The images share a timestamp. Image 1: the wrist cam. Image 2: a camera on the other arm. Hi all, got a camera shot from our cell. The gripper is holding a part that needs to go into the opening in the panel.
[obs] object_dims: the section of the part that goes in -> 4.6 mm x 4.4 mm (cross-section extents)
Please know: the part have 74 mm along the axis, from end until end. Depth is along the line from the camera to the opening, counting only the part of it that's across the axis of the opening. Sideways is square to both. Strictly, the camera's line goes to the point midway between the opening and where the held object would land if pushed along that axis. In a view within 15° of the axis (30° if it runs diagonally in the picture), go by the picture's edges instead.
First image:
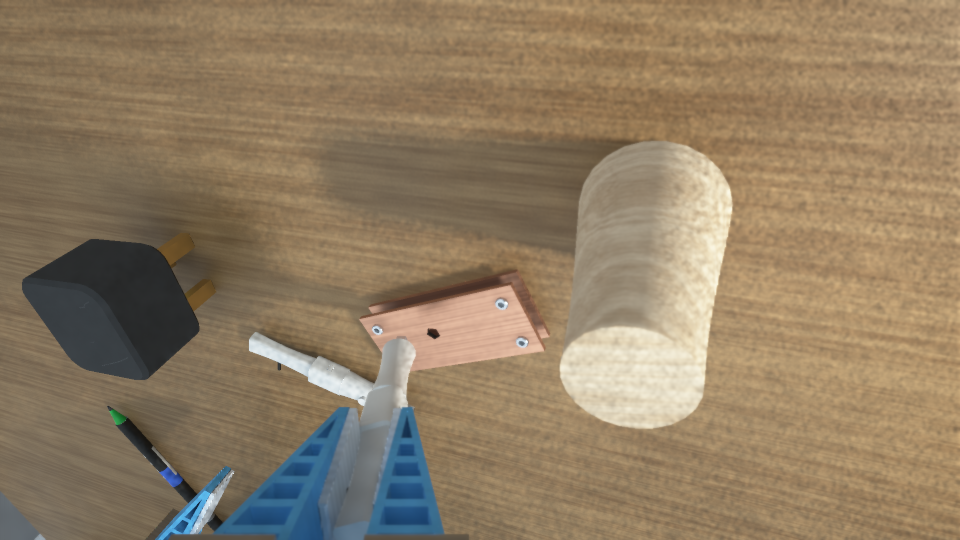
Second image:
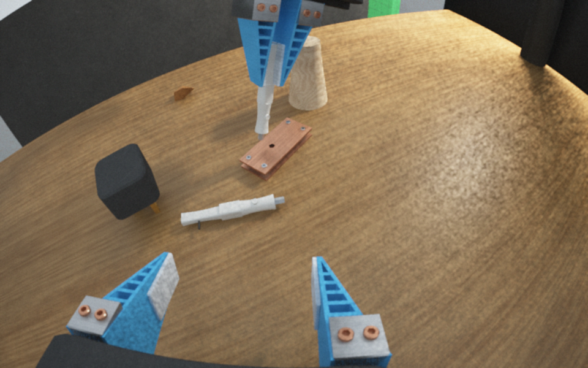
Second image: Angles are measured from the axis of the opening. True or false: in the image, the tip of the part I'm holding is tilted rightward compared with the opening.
False
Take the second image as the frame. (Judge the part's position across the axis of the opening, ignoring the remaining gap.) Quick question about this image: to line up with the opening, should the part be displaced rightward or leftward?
It should be displaced rightward.
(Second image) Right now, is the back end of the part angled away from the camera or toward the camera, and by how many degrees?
Away from the camera, 16 degrees
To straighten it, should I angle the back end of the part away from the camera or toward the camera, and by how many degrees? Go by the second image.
Toward the camera, 16 degrees
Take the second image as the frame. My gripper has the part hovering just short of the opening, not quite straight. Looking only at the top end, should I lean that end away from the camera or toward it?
Toward the camera.
